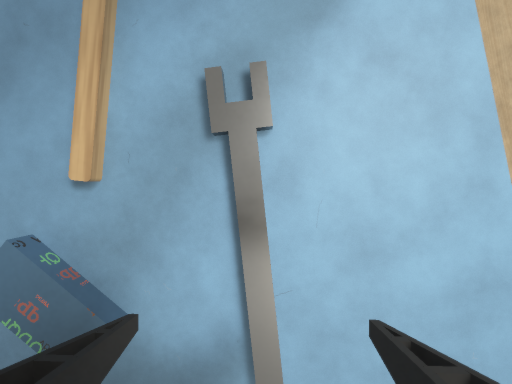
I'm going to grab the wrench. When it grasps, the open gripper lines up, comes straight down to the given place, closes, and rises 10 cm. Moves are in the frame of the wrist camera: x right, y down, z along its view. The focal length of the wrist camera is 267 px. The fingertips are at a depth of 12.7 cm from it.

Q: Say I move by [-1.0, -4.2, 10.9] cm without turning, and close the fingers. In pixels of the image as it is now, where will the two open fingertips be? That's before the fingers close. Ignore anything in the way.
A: [181, 215] and [305, 216]

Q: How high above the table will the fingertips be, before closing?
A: 0.7 cm

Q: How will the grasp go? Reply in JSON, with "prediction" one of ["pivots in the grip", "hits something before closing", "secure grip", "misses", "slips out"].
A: {"prediction": "secure grip"}

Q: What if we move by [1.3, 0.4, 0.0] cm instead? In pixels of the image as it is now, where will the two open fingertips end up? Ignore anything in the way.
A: [164, 329] and [395, 335]

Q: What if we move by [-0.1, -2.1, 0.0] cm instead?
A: [135, 278] and [366, 282]

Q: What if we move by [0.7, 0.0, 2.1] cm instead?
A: [167, 304] and [366, 308]
